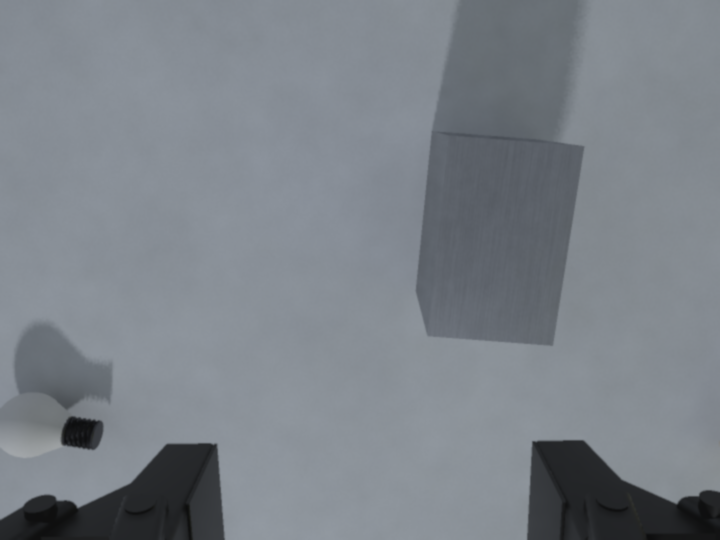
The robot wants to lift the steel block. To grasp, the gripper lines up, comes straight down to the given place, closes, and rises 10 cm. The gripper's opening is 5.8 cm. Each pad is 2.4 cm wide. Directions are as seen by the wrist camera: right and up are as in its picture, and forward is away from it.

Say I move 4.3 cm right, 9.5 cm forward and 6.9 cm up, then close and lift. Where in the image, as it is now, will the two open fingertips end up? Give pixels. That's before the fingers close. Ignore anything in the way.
(408, 196) and (579, 193)

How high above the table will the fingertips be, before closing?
2.4 cm

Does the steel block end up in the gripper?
Yes.

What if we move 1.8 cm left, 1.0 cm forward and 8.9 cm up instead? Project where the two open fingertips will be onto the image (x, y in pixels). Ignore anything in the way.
(146, 50) and (429, 44)

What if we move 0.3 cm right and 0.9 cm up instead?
(235, 451) and (542, 448)

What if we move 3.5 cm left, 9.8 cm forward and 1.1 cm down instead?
(182, 427) and (350, 425)

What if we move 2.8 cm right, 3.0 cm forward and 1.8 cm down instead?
(367, 527) and (613, 526)

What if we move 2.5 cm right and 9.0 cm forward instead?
(355, 401) and (531, 400)

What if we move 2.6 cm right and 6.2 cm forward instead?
(360, 421) and (562, 419)
